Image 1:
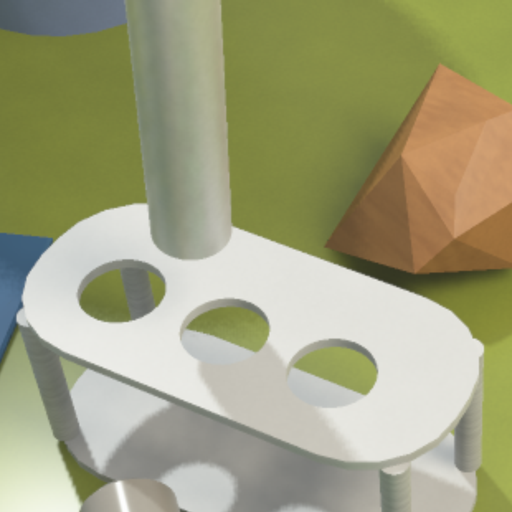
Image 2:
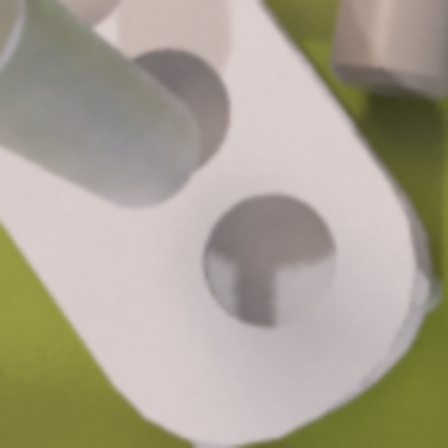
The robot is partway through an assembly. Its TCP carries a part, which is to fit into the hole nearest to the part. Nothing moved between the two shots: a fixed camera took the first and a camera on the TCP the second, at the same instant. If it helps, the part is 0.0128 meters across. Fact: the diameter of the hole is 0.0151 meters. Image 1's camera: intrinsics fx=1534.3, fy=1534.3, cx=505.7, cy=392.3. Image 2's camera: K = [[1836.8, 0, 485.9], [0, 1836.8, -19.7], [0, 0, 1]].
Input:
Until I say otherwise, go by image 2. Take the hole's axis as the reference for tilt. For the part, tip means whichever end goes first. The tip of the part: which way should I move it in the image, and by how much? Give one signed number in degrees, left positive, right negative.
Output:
3°
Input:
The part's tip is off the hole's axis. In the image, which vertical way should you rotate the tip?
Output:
Up
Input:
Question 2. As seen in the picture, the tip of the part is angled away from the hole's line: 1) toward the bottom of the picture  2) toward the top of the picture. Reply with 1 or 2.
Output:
1
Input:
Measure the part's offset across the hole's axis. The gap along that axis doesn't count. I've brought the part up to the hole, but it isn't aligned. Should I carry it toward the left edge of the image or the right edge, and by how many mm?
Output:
The left edge, 1.3 mm
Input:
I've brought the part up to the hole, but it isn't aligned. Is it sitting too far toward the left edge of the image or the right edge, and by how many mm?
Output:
The right edge, 1.3 mm
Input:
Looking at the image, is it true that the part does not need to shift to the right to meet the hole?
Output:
Yes
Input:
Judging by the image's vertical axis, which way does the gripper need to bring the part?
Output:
Up
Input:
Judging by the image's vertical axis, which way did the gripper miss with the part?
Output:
Down
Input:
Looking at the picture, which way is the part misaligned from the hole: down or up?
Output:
Down
